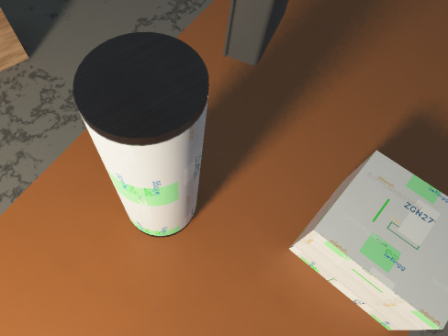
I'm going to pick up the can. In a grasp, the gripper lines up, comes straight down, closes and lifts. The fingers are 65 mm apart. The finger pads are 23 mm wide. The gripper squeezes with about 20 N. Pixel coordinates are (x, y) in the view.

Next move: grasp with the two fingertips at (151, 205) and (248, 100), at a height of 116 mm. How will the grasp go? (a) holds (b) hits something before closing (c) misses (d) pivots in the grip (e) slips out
e
